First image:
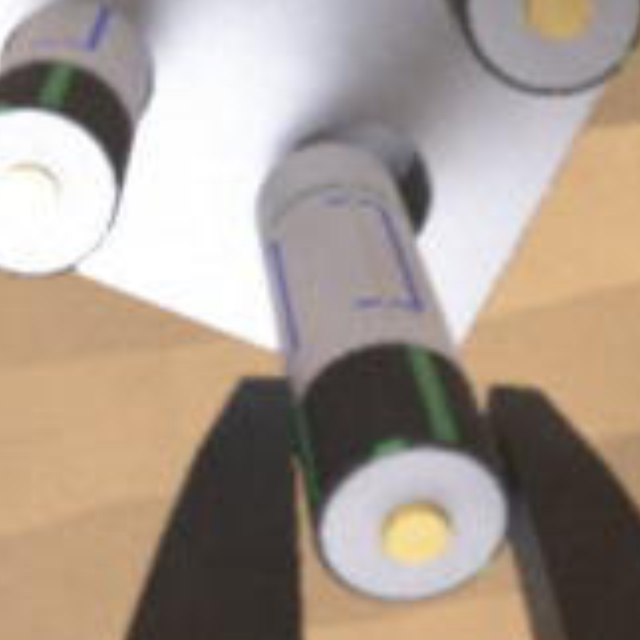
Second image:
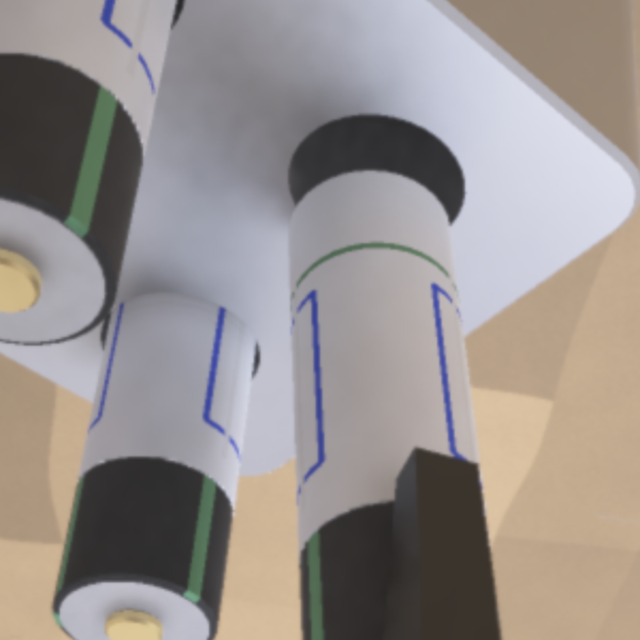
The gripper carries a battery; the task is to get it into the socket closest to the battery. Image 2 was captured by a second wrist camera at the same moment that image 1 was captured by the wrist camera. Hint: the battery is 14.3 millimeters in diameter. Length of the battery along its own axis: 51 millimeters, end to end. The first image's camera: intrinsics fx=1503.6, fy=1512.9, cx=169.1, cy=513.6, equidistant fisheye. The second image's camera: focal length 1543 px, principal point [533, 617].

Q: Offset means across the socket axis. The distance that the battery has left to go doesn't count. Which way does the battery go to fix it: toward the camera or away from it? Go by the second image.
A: Toward the camera, 3.0 mm.
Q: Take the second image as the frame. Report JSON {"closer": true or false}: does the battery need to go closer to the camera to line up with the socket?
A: {"closer": true}
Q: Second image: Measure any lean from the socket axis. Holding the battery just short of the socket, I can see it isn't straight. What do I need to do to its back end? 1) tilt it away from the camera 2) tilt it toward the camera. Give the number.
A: 1
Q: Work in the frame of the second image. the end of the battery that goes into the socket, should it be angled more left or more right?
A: right
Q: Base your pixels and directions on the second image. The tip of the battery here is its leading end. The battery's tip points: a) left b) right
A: a
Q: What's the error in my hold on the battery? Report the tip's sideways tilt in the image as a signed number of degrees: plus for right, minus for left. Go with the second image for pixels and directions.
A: -6°
